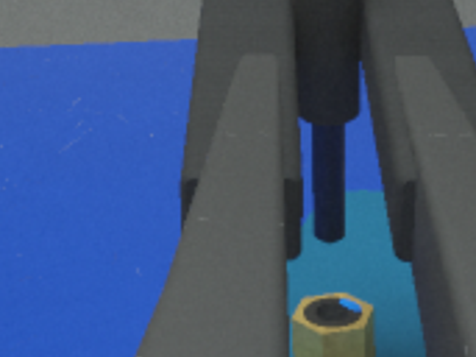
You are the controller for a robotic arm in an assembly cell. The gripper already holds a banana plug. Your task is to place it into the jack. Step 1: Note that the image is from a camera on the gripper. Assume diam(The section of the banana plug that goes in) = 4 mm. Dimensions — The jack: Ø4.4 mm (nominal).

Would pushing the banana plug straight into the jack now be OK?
Not yet. Tilt the banana plug's upper end 12° away from the camera, pivoting on its tip. Then slide it straight in.
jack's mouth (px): [332, 312]
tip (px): [329, 236]
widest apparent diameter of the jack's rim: 35 px
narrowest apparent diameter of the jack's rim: 18 px
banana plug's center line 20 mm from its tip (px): [327, 93]
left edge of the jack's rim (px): [315, 312]
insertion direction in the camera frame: [0.05, 0.99, 0.13]
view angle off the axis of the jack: 62°
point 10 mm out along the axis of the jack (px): [329, 235]
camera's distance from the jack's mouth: 15.6 cm
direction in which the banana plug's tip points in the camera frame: [0.04, 0.94, 0.34]
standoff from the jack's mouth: 0.99 cm
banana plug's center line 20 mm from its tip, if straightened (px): [322, 78]
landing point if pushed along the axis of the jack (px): [332, 312]
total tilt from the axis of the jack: 12°
